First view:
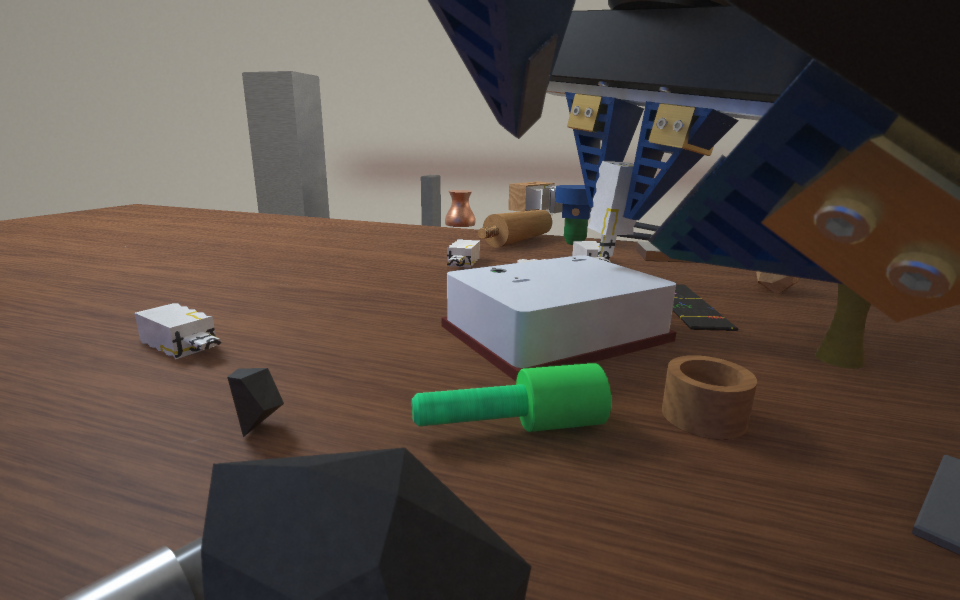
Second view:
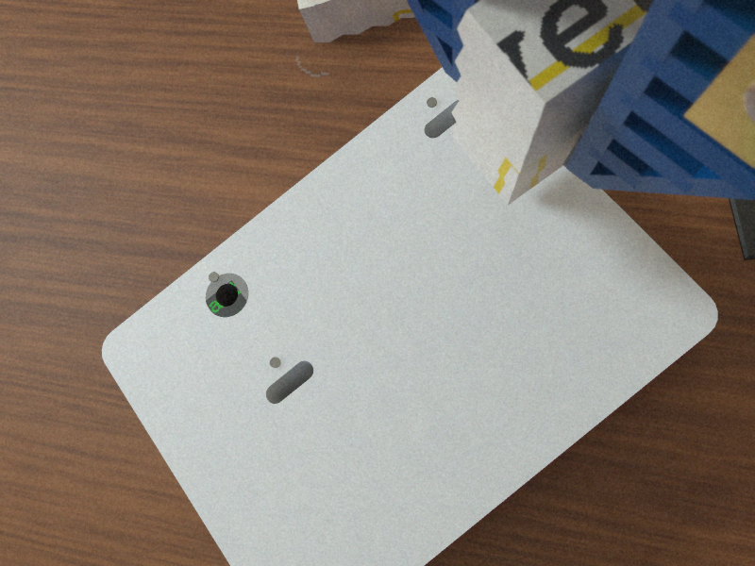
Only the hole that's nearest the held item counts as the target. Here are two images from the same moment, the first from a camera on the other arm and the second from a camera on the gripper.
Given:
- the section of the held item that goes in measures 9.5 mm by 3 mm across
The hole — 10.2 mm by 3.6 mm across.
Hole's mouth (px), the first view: [579, 260]
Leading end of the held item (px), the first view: [604, 255]
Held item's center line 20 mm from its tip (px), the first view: [612, 219]
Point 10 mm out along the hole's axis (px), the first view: [580, 242]
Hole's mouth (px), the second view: [446, 118]
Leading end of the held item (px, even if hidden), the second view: [516, 164]
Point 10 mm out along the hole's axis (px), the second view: [442, 92]
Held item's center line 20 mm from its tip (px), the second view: [532, 117]
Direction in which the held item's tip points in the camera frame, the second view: [0.08, 0.18, 0.98]
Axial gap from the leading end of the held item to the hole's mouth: 6 mm
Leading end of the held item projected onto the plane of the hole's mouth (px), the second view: [516, 177]
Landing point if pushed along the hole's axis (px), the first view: [603, 266]
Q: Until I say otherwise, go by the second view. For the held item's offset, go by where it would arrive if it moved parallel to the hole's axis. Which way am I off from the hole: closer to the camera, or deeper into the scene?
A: Closer to the camera.
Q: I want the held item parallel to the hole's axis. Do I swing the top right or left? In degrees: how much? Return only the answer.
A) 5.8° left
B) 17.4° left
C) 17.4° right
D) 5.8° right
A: A
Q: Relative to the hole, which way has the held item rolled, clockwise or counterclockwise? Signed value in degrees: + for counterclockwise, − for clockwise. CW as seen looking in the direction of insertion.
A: -2.8
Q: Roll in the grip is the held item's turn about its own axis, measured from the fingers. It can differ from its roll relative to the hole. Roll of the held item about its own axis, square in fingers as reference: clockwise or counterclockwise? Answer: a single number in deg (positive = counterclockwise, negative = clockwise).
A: -12.6
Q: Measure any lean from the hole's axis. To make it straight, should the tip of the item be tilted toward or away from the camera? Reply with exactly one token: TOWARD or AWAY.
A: TOWARD
